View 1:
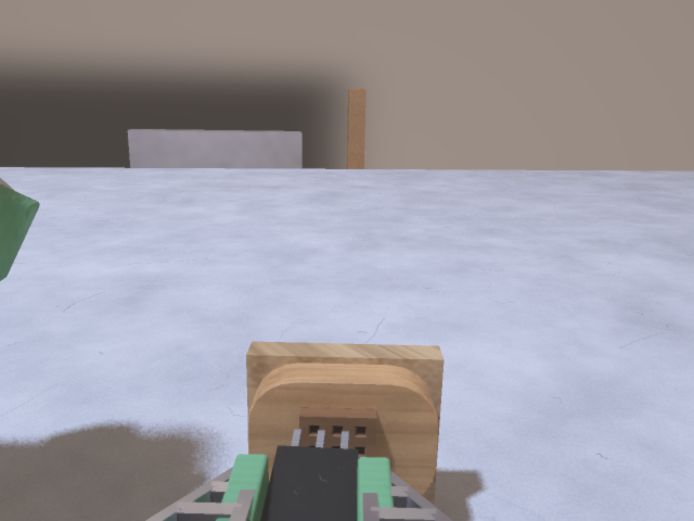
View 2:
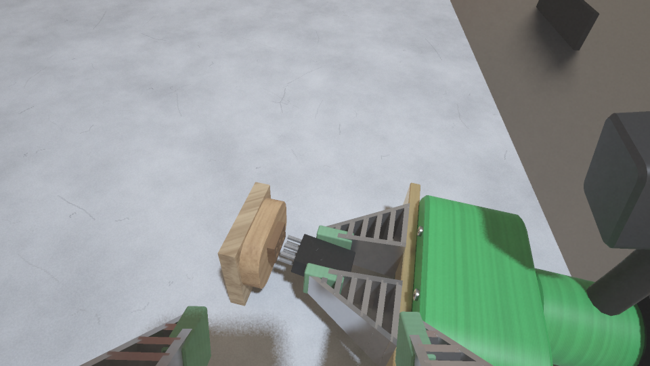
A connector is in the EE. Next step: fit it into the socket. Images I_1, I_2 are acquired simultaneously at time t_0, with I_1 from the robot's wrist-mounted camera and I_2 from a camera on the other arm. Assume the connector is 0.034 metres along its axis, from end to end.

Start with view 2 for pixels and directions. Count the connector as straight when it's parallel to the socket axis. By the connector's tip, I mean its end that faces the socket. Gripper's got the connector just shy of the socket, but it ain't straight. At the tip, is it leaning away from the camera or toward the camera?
Toward
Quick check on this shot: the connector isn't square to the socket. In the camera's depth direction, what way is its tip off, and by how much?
Toward the camera, 6.8°
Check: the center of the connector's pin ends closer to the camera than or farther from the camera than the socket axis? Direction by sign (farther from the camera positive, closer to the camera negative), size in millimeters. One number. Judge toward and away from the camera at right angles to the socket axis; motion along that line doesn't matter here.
-3.1
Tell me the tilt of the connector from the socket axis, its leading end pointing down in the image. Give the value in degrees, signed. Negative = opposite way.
-6.9
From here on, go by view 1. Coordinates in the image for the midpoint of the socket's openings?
[337, 441]
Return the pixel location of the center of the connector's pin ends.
[321, 442]
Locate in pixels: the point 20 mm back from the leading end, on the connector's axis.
[311, 519]
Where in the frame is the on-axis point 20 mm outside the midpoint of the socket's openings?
[334, 501]
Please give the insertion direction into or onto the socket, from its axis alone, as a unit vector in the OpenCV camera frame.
[0.02, -0.26, 0.96]
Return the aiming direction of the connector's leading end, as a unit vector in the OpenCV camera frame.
[0.05, -0.42, 0.91]
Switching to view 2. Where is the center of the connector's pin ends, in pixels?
[283, 247]
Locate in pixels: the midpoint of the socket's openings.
[280, 242]
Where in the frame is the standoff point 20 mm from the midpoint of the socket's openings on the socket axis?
[318, 251]
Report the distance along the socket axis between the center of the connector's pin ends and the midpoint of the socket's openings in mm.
2.8 mm
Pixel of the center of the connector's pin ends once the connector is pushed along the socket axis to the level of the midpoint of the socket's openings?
[278, 246]
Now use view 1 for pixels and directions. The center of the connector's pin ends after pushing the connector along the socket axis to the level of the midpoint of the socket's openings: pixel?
[322, 435]
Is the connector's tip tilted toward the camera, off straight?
Yes.
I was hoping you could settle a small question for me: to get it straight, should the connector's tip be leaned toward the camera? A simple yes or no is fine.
No
